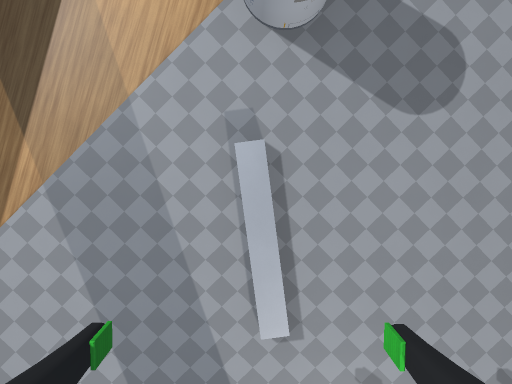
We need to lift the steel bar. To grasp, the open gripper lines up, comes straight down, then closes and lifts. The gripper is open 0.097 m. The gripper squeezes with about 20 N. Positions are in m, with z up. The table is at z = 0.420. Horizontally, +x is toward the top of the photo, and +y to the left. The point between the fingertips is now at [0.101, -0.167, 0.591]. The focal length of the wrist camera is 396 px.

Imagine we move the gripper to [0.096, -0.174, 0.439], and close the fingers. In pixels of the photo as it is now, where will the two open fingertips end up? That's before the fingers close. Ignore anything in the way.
[193, 250] and [324, 251]

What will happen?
The fingers miss it, and close on air.
